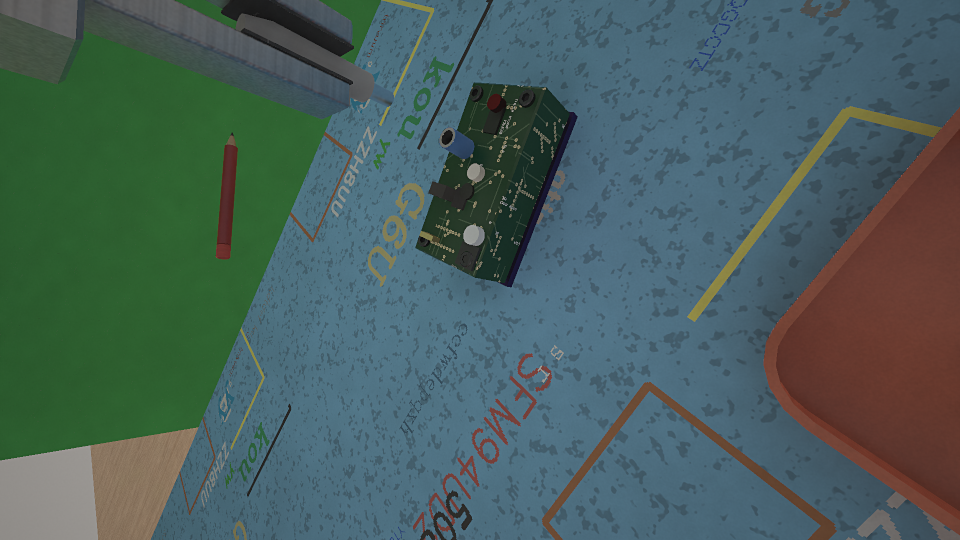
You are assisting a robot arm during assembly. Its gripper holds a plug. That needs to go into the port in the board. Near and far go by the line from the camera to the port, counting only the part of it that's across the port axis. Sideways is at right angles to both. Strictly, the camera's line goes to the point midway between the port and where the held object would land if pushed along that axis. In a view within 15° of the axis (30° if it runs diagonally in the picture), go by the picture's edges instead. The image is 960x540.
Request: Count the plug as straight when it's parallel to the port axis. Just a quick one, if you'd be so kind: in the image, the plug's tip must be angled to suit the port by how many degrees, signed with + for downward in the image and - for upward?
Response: +5°

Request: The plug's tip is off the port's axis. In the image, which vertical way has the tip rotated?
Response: Up

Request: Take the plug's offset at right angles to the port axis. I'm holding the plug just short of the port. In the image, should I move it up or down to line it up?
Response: down

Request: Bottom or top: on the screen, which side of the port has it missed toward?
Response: top

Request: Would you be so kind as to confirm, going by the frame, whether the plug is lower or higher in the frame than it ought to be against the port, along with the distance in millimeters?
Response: Higher, 0.8 mm

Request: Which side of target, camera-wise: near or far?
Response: Far.
